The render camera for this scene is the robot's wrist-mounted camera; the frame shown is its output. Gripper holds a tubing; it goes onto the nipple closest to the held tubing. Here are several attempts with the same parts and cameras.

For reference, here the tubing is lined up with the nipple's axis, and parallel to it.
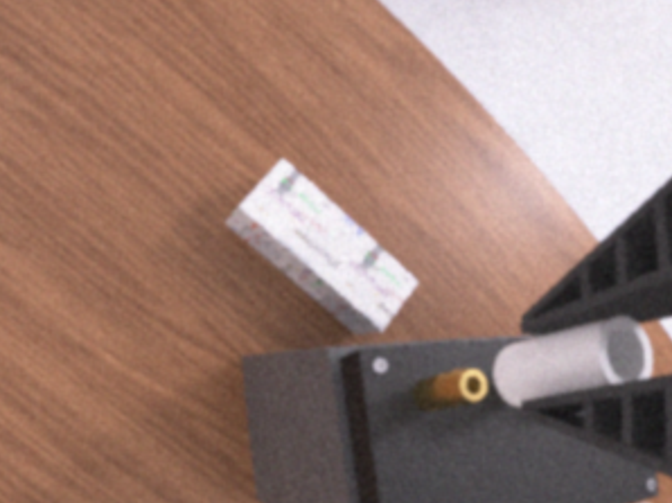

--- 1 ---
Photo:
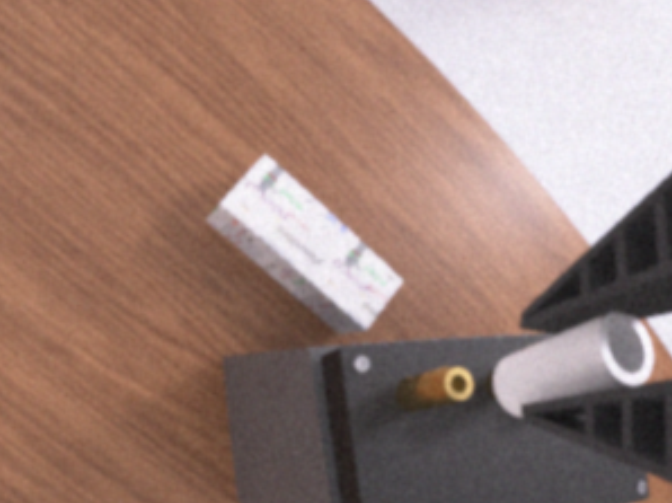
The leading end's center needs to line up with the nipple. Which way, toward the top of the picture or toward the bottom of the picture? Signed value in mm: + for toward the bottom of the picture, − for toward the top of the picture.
-3.5
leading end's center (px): (519, 386)
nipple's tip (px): (458, 383)
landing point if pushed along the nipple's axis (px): (478, 393)

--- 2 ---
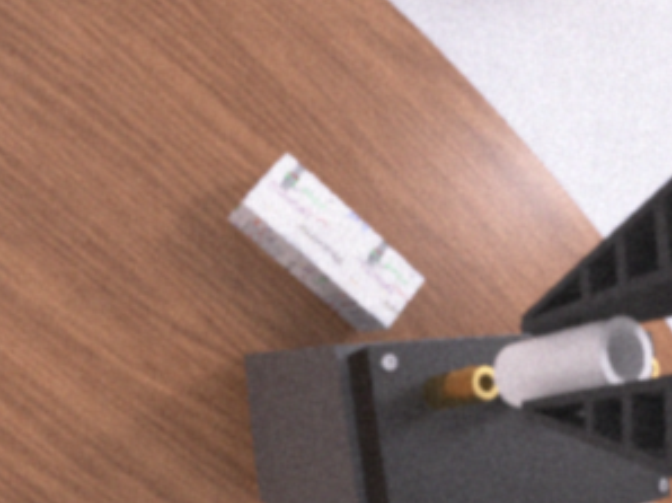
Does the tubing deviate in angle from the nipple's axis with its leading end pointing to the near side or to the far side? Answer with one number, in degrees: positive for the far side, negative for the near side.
0
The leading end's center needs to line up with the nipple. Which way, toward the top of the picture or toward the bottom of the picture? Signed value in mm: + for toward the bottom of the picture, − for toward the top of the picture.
0.1
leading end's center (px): (519, 375)
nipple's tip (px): (486, 382)
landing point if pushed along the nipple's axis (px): (486, 382)

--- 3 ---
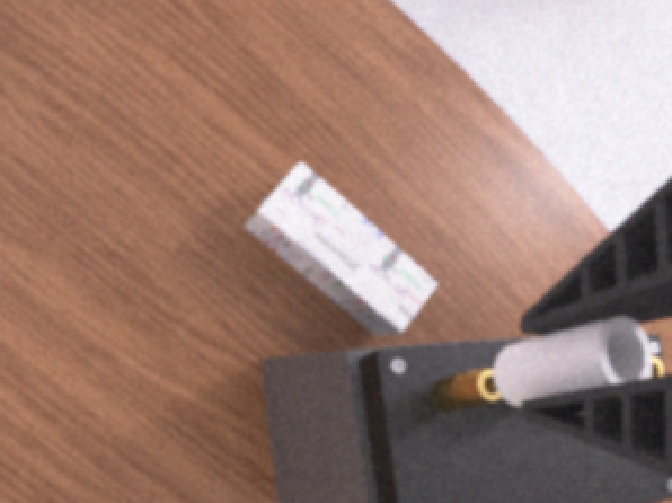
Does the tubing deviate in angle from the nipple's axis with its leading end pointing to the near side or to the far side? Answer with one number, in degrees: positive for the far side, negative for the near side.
-2
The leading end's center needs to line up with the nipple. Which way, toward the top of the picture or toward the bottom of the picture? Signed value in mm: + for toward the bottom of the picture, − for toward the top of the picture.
0.7
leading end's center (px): (519, 375)
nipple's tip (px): (491, 384)
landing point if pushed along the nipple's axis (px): (481, 384)

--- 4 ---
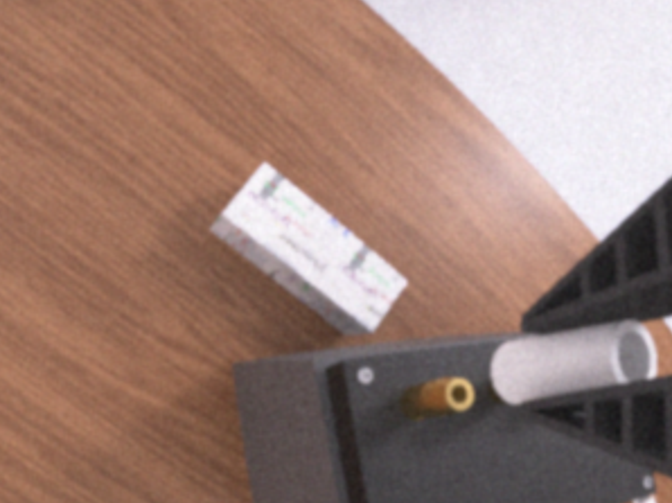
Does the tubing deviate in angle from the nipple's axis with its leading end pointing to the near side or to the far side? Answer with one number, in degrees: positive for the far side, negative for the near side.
-6
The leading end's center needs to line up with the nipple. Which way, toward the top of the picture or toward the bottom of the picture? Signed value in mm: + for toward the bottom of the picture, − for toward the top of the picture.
2.3
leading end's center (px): (515, 372)
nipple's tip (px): (459, 394)
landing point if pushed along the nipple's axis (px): (471, 382)

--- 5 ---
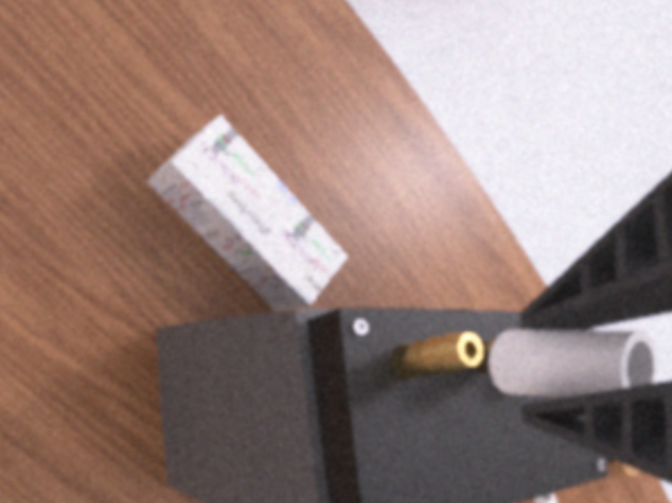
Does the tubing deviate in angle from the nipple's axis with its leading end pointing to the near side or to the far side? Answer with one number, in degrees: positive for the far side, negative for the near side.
3
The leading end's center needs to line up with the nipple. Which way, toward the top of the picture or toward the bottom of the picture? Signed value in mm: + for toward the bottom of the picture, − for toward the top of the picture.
-4.6
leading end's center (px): (510, 361)
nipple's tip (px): (470, 349)
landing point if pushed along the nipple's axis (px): (473, 367)

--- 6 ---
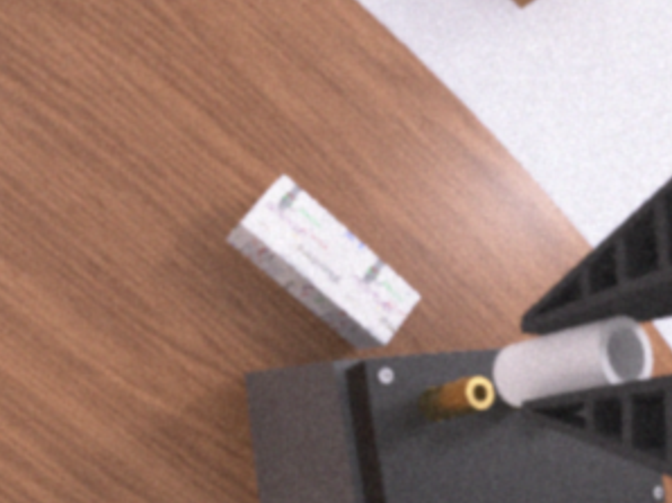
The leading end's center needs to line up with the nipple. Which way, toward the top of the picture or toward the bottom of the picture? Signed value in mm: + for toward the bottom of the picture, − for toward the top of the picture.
1.7
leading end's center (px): (519, 375)
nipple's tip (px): (480, 392)
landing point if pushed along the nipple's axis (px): (475, 387)
